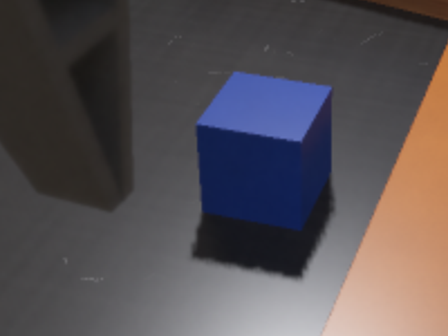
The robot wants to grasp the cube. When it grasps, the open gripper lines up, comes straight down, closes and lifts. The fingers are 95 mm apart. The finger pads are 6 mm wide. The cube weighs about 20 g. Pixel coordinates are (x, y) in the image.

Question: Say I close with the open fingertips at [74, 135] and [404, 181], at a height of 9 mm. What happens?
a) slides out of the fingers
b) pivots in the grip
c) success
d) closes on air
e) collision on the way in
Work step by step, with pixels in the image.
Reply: Way in: clear.
The fingers overlap it by 19 mm from their tips.
Width at the pads: 28 mm
Once gripped, the pads press on it head-on.
Weight: about 20 g
Center of mass: [267, 149], 1 mm horizontally from the middle of where it's gripped
The pads can hold that.
Answer: c
